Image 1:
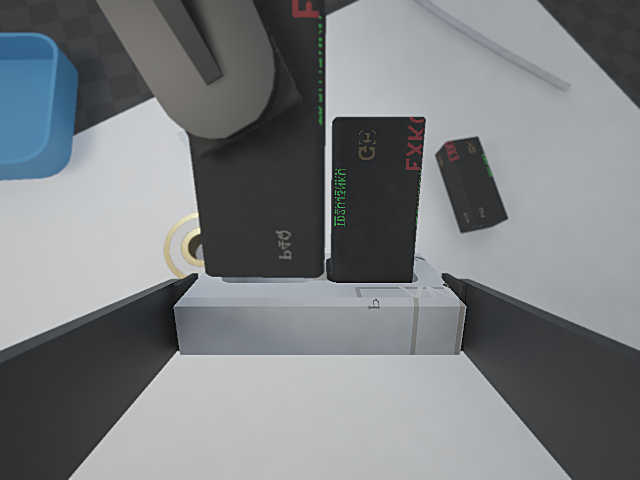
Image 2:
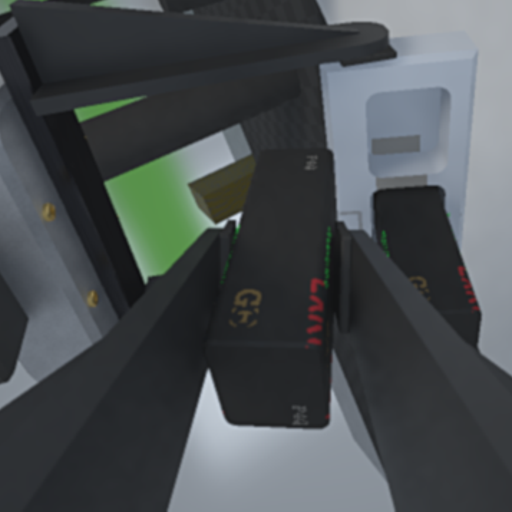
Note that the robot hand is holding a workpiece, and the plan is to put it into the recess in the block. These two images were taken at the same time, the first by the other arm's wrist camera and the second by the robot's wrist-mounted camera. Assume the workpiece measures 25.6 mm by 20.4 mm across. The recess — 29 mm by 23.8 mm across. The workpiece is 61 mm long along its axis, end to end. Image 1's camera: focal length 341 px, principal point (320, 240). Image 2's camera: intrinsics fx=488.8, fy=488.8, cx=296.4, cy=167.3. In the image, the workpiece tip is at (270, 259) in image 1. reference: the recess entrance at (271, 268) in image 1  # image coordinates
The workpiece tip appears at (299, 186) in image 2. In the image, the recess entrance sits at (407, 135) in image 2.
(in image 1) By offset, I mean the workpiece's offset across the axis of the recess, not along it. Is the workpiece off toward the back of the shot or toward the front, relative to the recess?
Toward the front

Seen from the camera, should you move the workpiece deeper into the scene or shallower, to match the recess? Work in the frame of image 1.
Deeper

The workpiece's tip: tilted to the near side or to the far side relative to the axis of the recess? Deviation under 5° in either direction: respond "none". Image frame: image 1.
none

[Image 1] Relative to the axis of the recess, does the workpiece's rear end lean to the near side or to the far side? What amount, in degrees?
Near side, 3°

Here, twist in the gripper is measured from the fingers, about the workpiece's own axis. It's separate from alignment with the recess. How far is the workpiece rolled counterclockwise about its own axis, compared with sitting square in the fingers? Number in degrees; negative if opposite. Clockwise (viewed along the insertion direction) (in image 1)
7

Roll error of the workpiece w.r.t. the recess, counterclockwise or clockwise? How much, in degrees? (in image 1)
Clockwise, 2°

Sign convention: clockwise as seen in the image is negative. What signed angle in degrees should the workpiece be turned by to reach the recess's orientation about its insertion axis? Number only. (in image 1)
2

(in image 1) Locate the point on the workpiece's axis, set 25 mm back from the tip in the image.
(264, 151)

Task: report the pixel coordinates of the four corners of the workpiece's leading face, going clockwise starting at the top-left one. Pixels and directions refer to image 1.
(231, 245), (323, 246), (321, 278), (206, 277)

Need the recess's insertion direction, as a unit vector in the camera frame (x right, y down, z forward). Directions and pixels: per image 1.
[0.00, 0.96, 0.28]

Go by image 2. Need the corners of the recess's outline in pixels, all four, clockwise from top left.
(364, 93), (452, 85), (447, 172), (368, 178)

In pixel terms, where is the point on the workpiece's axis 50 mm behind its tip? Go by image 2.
(277, 336)

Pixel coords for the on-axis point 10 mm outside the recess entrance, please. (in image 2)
(413, 153)

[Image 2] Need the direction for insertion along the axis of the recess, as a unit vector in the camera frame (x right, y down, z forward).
[0.04, -0.55, 0.83]

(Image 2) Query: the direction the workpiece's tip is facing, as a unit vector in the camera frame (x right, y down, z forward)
[0.09, -0.55, 0.83]

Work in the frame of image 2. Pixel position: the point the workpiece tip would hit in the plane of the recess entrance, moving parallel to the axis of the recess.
(301, 158)

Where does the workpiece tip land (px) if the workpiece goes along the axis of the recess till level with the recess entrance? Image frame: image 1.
(273, 315)
